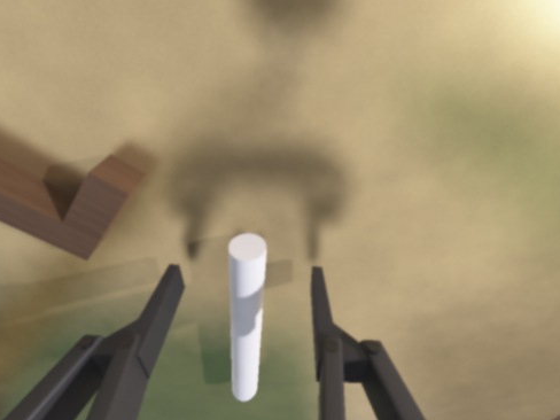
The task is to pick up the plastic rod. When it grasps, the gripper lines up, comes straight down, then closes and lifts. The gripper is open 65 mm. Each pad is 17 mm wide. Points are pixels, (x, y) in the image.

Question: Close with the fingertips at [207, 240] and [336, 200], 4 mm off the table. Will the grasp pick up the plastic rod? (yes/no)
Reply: no
